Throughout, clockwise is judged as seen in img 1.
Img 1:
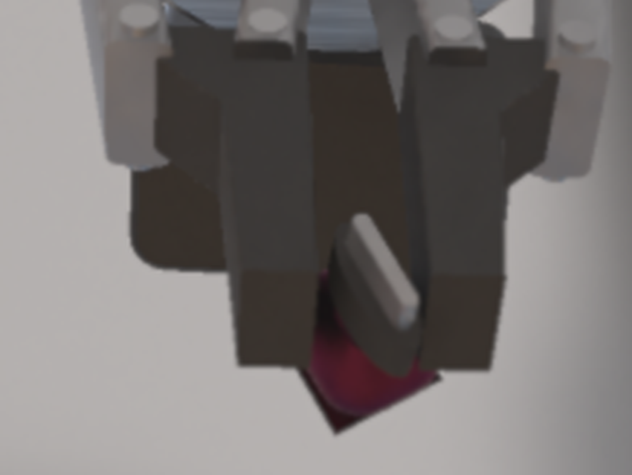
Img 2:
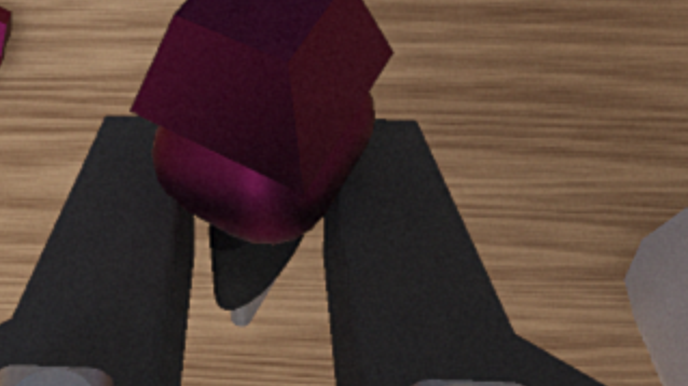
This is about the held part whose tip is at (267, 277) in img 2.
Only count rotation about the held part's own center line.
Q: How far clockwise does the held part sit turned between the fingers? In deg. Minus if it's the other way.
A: -29
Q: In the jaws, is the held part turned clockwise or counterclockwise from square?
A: Counterclockwise
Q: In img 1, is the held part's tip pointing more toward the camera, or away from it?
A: Toward
